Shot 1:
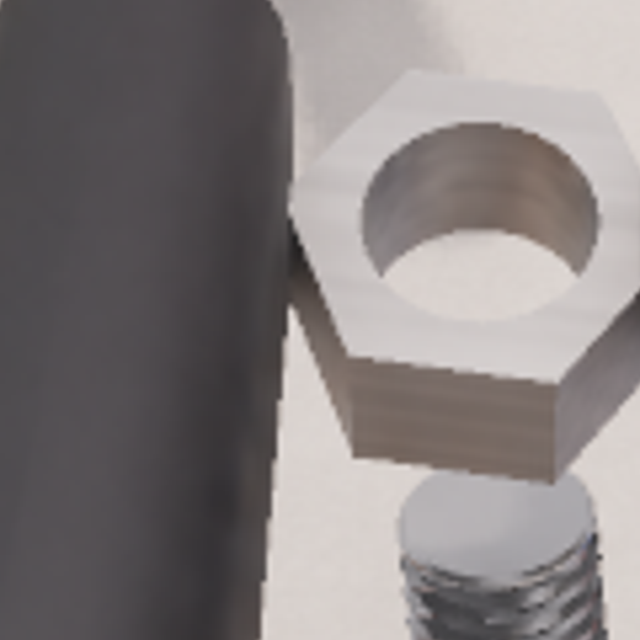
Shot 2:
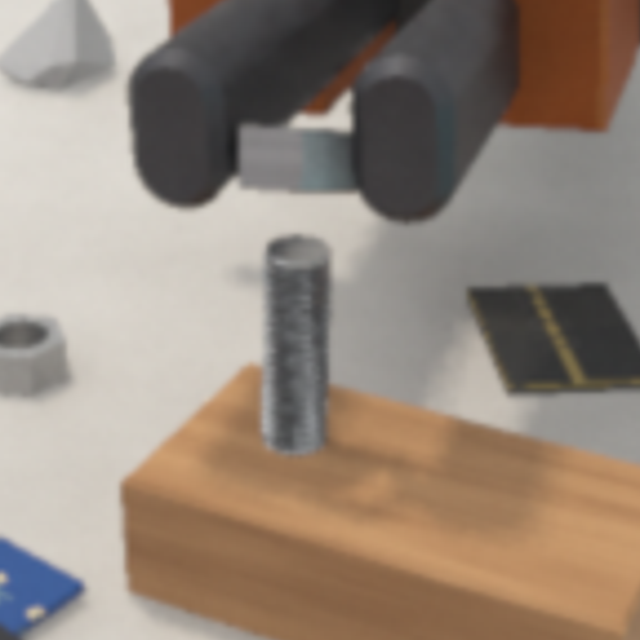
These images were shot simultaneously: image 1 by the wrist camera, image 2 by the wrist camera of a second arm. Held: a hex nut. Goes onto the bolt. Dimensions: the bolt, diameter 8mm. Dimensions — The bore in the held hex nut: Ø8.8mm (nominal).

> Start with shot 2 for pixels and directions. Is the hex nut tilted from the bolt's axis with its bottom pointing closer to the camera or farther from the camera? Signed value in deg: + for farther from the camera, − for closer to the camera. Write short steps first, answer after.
If it were straight, the hex nut would be seen about 66° from end-on
It's seen about 87° from end-on
Its top leans 87 - 66 = 21° farther from the camera, so its bottom points closer to the camera
Answer: -21
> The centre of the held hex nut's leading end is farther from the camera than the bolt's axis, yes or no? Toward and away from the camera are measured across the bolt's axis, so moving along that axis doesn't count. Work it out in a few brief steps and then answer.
Shot 2: bottom at (295, 189), bolt at (297, 248)
Shot 1: bottom at (479, 326), bolt at (496, 512)
Let g be the gap along the axis, d the offset away from shot 2's camera, and s the offset to the right in shot 2
s ≈ -0.3 mm
In shot 2 it looks 6.5 mm out along the axis: 0.9 g + 0.44 d = 6.5
In shot 1 it looks 6.7 mm out along the axis: 0.78 g - 0.61 d - 0.15 s = 6.7
Solving: g = 7.7 mm, d = -1.0 mm
Answer: no
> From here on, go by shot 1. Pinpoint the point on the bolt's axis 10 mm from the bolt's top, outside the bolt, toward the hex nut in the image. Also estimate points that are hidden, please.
(474, 294)
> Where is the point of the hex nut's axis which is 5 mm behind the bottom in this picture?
(479, 248)
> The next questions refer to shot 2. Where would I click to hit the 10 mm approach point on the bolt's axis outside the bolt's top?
(299, 167)
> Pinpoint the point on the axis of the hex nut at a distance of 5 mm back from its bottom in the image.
(297, 144)
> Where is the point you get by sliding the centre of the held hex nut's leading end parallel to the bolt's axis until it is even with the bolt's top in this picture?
(294, 252)
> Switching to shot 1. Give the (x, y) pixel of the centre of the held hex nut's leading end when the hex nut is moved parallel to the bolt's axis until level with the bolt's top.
(496, 492)
